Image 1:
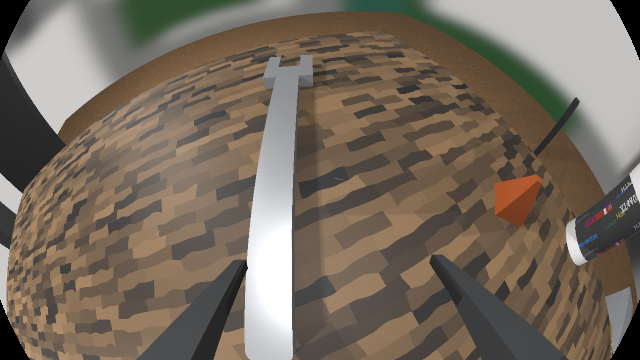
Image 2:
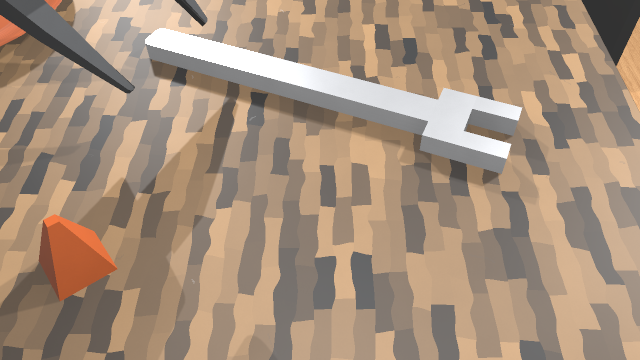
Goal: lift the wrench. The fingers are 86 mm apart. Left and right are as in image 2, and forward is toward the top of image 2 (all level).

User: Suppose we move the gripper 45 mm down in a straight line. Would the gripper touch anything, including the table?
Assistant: Yes
